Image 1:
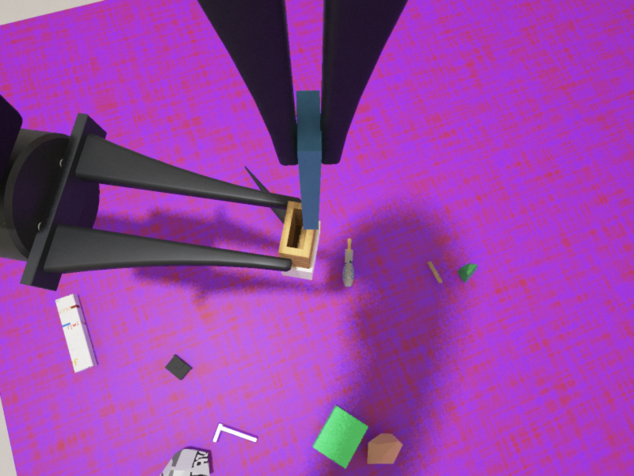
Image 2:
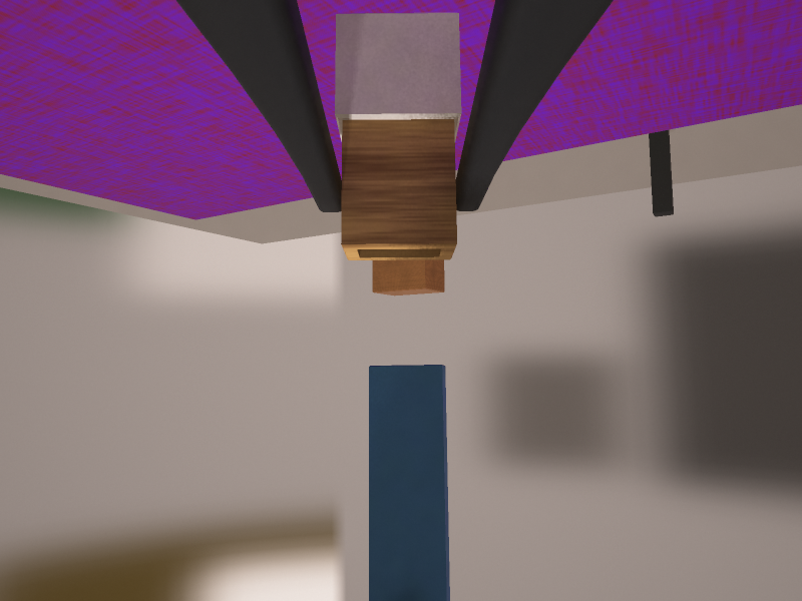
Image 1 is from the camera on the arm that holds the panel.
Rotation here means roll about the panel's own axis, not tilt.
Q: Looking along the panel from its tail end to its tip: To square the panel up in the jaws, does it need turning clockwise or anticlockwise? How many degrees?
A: 0°
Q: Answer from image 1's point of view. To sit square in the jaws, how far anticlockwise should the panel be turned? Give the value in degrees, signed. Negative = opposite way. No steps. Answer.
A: 0
